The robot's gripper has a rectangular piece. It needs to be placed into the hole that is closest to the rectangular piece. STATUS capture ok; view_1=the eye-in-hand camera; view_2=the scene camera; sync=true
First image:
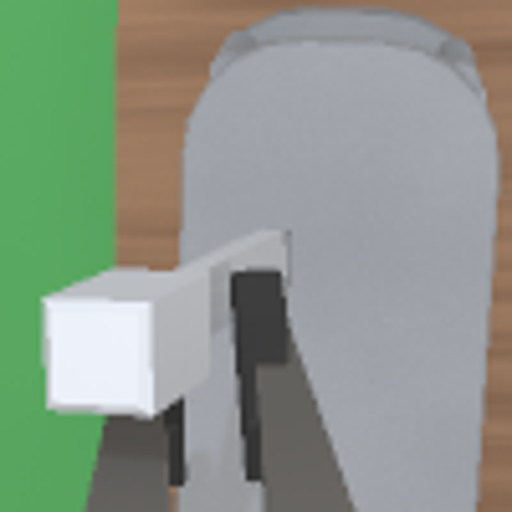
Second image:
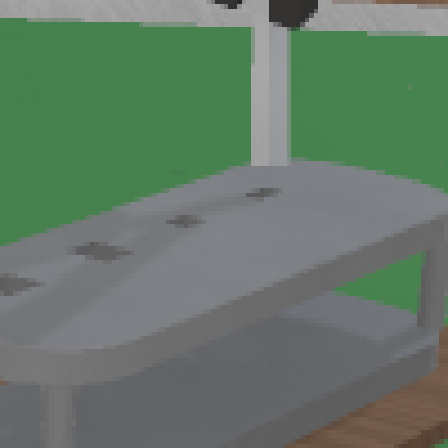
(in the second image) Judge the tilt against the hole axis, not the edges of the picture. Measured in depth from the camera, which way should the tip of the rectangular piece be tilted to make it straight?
Away from the camera
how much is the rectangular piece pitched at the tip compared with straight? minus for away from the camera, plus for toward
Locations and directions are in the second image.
+13°
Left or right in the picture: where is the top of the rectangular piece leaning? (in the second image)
Left
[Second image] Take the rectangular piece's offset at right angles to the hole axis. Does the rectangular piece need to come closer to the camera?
Yes.
